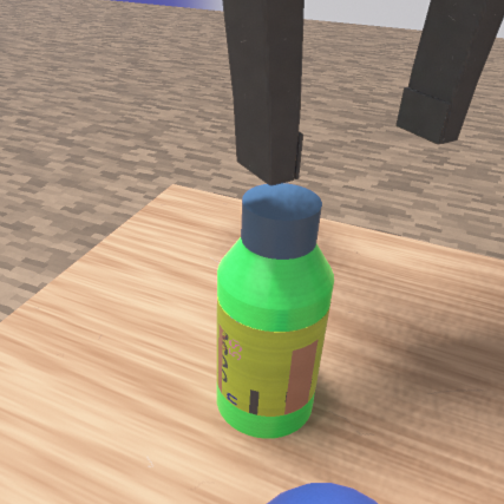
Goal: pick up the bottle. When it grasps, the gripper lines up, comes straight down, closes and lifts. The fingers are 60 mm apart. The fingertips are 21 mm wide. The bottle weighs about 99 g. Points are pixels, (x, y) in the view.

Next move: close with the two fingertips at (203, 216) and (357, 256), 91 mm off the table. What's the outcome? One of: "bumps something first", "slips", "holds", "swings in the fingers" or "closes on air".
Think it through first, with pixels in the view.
Way in: clear.
The fingers overlap it by 13 mm from their tips.
Width at the pads: 27 mm
Once gripped, the pads press on it head-on.
Weight: about 99 g
Center of mass: (270, 326), 2 mm horizontally from the middle of where it's gripped
The pads can hold that.
Answer: holds
